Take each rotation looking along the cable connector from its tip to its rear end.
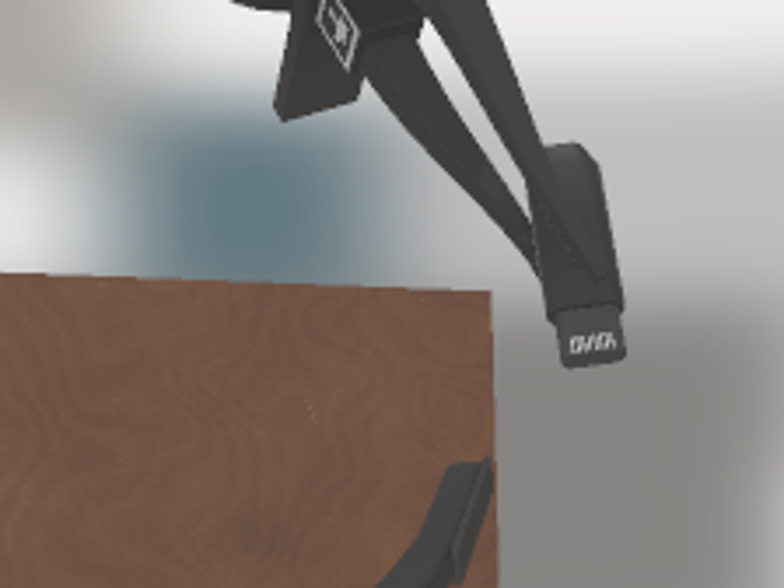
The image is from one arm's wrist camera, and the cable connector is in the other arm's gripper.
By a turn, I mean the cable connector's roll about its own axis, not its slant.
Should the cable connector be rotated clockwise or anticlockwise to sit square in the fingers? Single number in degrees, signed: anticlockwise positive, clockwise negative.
-18
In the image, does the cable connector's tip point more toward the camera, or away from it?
Toward
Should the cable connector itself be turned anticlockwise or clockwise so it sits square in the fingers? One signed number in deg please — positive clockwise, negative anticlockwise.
18
